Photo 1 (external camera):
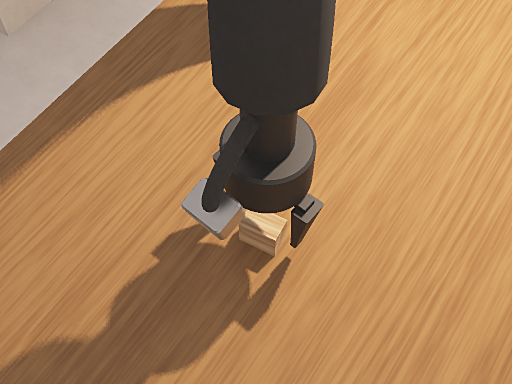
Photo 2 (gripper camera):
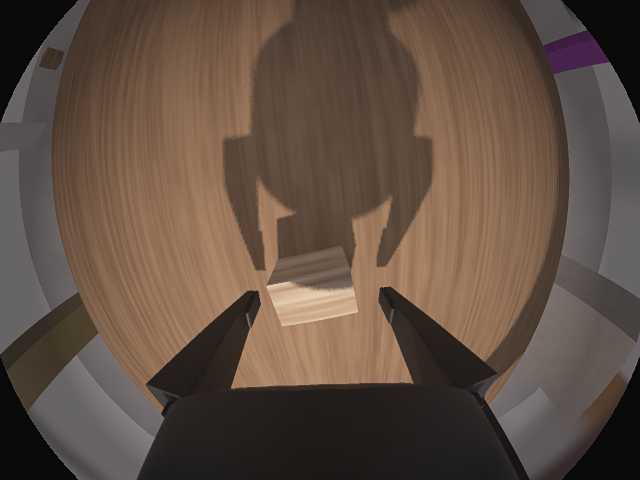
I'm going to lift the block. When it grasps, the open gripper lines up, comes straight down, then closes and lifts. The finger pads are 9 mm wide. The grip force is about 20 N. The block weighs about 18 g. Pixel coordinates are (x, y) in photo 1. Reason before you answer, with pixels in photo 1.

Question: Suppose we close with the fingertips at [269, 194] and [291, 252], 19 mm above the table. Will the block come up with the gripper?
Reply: Way in: clear.
The fingers overlap it by 14 mm from their tips.
They meet a corner or a slope.
That's too steep for friction to hold.
Answer: No
